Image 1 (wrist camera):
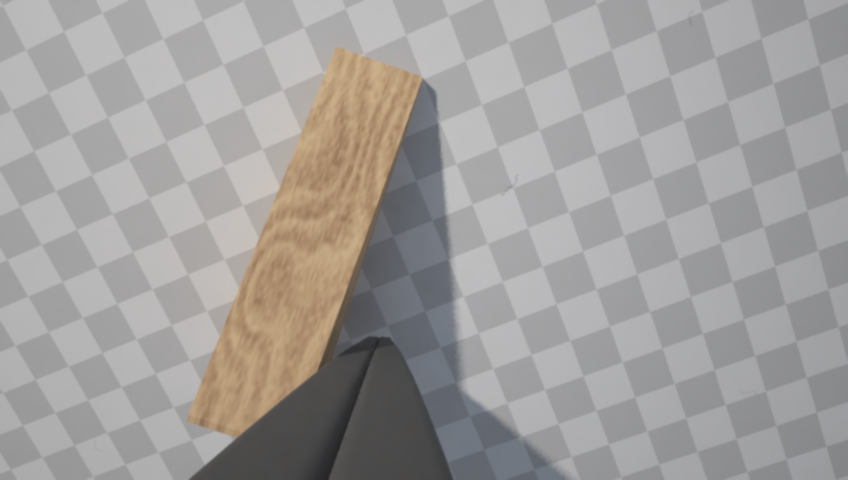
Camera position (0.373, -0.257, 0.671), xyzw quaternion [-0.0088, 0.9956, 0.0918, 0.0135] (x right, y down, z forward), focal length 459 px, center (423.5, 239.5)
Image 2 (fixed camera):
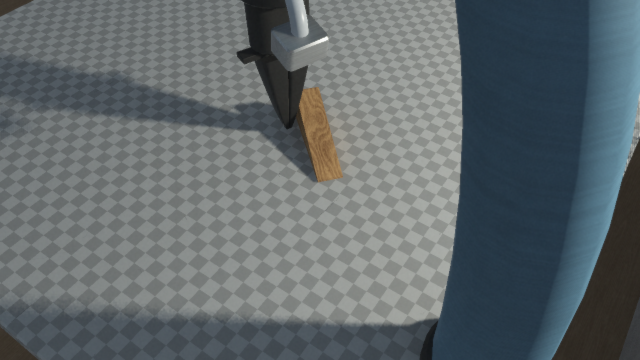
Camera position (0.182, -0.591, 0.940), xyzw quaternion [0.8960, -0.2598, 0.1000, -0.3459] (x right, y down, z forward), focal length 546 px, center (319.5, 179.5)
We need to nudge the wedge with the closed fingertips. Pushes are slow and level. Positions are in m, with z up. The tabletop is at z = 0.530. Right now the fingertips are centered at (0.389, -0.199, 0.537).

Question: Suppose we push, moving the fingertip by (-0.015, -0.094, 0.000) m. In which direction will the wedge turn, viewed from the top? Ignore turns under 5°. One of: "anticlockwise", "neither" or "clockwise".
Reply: neither

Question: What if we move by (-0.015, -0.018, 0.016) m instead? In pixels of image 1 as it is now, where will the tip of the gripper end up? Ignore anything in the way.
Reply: (426, 308)
